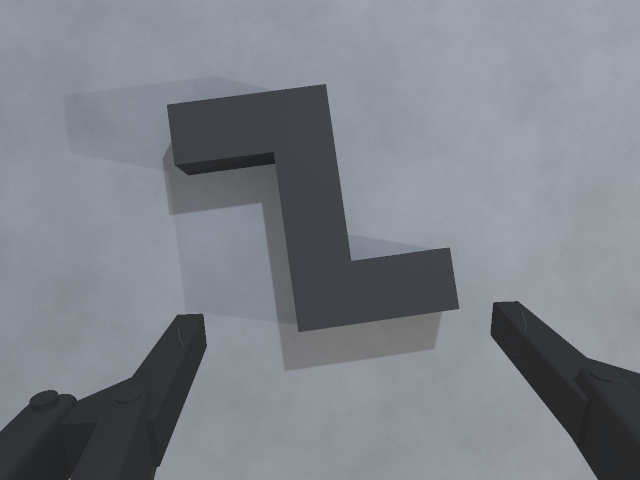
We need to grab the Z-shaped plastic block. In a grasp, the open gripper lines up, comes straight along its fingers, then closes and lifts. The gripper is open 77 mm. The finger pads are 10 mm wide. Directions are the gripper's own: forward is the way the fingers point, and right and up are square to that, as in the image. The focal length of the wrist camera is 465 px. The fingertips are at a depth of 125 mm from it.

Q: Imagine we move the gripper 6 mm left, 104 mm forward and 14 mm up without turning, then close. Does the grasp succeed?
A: Yes
